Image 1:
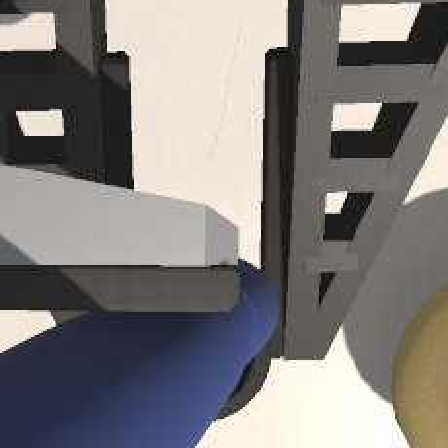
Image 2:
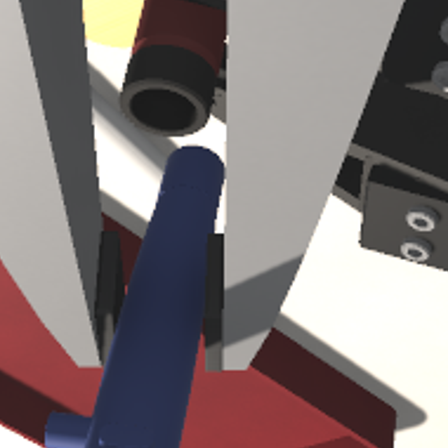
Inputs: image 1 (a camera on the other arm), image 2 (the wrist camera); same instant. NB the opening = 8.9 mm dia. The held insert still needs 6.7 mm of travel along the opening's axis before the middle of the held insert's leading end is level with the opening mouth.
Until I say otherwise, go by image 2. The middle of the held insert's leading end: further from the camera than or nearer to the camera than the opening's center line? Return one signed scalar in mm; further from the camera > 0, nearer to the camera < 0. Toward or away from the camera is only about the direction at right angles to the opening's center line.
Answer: 1.2
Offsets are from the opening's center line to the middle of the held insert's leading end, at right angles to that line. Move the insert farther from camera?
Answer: No
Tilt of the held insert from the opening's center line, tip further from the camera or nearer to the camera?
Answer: Further
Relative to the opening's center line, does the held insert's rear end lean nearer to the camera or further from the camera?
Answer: Nearer
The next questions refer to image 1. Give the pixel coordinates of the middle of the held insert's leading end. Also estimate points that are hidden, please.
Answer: (227, 308)
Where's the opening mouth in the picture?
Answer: (199, 355)
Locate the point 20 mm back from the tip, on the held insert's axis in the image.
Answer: (150, 372)
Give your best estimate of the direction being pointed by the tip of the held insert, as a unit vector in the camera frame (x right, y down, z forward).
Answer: [0.28, -0.32, 0.91]
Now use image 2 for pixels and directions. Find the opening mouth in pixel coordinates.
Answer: (163, 111)
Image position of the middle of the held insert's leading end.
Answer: (196, 167)
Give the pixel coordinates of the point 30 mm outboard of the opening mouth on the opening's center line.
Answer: (117, 307)
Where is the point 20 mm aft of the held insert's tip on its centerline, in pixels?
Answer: (171, 274)
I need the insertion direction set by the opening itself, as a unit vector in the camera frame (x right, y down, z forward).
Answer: [0.16, -0.85, 0.49]
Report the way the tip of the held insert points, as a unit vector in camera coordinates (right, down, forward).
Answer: [0.14, -0.70, 0.70]
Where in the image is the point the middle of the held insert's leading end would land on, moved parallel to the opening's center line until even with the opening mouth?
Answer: (204, 126)
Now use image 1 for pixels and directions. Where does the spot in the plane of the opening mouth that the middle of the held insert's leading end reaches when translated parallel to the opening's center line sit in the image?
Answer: (225, 290)
